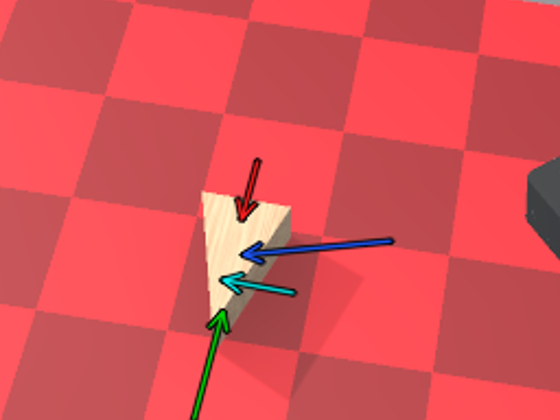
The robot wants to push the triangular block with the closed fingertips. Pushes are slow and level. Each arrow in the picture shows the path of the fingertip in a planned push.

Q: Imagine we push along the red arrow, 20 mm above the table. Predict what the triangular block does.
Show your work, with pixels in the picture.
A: The push goes from (257, 161) to (241, 218).
In the picture, it goes mostly down.
The center of mass is at (236, 254). Projected to the push's height, it's at (235, 245).
The push's line passes through the center of mass.
Pushing down, through the center of mass, slides it with almost no turn.
Answer: It slides along with almost no turn.
